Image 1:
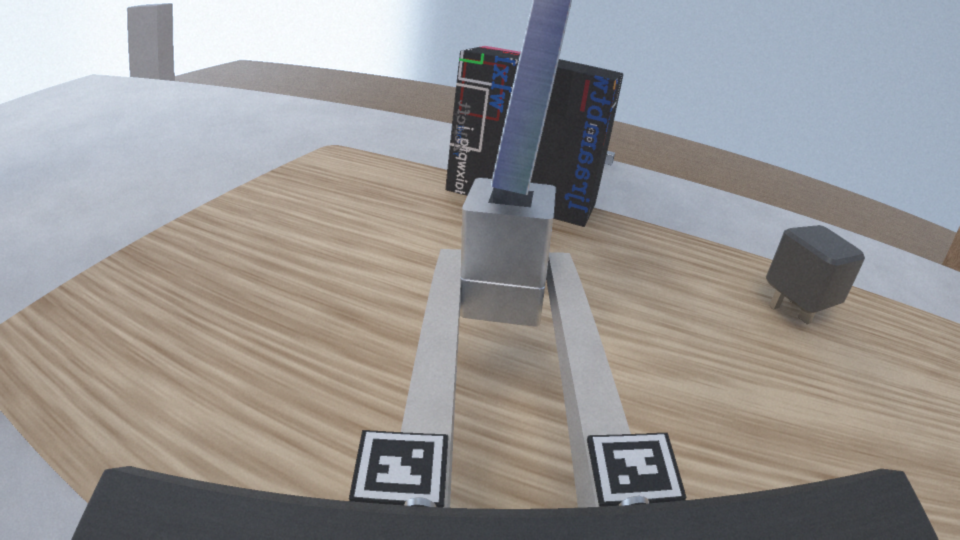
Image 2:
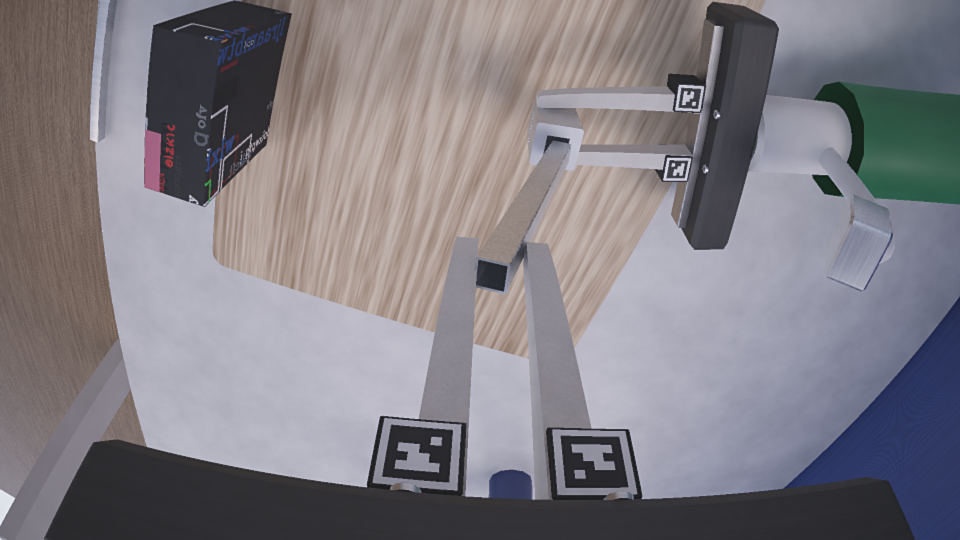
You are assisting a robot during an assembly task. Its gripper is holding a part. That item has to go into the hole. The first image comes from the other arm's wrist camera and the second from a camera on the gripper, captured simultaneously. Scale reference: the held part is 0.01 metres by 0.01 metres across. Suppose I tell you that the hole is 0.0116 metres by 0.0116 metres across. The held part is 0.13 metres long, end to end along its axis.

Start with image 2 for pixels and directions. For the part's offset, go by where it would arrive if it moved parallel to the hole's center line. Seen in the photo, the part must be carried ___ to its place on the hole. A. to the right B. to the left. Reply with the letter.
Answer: B
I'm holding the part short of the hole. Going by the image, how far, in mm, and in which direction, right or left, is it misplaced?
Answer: 1.5 mm, right
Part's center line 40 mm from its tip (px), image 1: [541, 45]
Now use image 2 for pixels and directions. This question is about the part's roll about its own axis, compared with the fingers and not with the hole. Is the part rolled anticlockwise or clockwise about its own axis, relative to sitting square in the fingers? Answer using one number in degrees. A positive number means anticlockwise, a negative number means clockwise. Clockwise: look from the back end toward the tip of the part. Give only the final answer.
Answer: -1
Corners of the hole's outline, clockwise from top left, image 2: [547, 135], [570, 138], [565, 159], [542, 155]
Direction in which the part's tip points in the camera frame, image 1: [-0.21, 0.94, 0.27]
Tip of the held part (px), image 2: [560, 151]
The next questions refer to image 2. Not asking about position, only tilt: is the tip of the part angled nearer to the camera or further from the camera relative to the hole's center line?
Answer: Further
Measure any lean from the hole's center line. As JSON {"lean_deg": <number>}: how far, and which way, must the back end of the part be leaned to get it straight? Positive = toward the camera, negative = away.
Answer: {"lean_deg": -13}
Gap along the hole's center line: 3.2 mm
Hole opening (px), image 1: [511, 196]
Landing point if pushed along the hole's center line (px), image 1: [508, 199]
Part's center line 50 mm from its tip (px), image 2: [542, 183]
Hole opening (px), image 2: [556, 147]
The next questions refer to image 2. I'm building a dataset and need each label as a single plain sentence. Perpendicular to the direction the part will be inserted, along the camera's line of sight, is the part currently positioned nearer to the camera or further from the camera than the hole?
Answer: It is positioned further from the camera.
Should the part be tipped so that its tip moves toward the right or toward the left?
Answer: Its tip should move toward the left.
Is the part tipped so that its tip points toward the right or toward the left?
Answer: Its tip points toward the right.
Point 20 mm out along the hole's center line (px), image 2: [560, 165]
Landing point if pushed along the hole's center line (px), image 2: [559, 148]
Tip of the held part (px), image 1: [509, 188]
